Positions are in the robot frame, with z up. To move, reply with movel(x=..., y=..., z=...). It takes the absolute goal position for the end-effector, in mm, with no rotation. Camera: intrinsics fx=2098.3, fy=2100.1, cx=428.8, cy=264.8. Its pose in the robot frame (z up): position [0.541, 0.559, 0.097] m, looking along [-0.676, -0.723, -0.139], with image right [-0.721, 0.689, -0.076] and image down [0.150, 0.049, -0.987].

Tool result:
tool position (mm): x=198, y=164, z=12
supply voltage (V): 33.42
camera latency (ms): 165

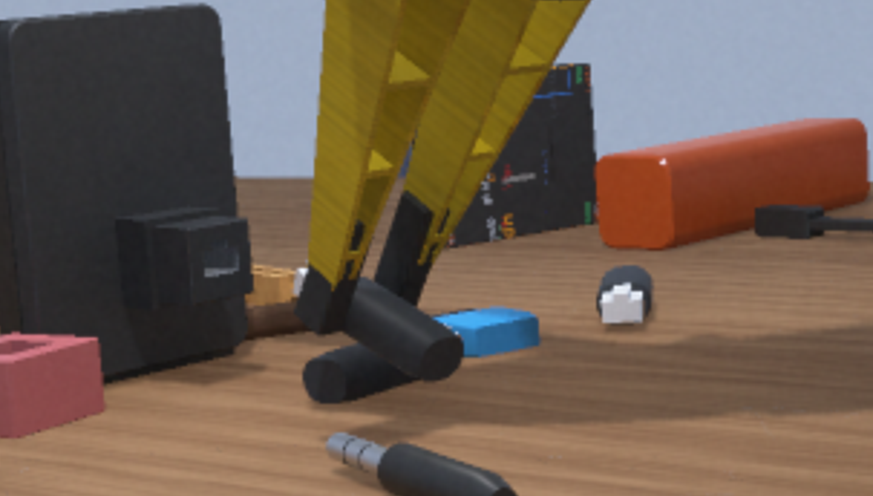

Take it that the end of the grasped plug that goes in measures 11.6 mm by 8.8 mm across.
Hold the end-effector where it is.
movel(x=198, y=164, z=12)
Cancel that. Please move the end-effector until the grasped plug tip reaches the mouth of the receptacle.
movel(x=198, y=127, z=14)
